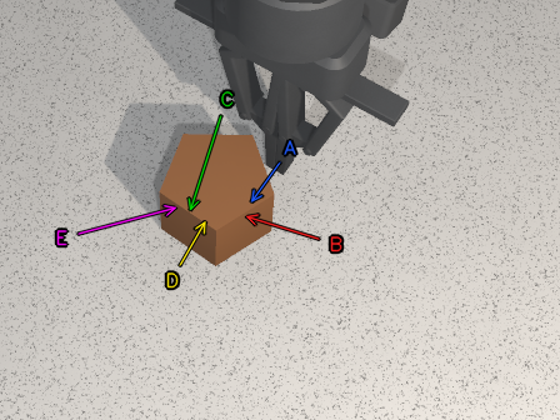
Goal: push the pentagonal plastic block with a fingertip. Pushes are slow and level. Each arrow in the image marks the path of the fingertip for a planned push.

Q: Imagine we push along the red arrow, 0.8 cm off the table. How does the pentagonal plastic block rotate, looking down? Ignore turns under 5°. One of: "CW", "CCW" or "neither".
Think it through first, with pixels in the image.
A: The push goes from (318, 239) to (247, 216).
In the image, it goes mostly left.
The center of mass is at (216, 195). Projected to the push's height, it's at (216, 207).
The push's line passes through the center of mass.
Pushing left, through the center of mass, slides it with almost no turn.
Answer: neither
